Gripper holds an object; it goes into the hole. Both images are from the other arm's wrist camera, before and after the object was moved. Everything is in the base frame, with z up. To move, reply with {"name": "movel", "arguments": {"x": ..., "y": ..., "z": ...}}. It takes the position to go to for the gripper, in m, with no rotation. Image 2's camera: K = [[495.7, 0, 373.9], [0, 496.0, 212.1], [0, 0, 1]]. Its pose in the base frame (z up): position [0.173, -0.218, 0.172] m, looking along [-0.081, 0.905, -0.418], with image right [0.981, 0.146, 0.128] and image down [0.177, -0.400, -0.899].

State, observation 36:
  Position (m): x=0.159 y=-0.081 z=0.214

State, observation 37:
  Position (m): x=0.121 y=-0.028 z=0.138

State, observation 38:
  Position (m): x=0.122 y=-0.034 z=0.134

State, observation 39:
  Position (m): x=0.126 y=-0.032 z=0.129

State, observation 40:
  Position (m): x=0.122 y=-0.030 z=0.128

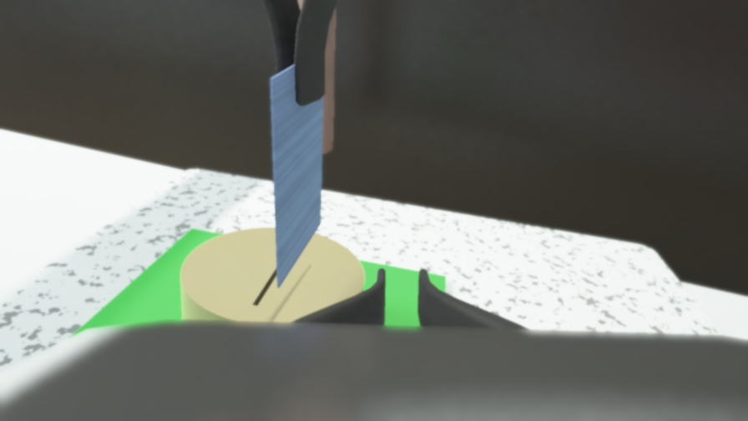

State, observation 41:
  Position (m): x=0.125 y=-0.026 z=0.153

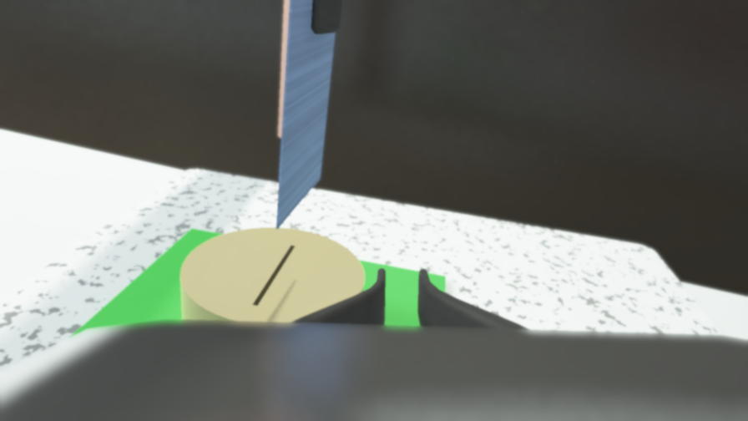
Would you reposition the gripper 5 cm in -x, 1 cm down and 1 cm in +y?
{"name": "movel", "arguments": {"x": 0.075, "y": -0.016, "z": 0.143}}
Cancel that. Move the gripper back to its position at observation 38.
{"name": "movel", "arguments": {"x": 0.122, "y": -0.034, "z": 0.134}}
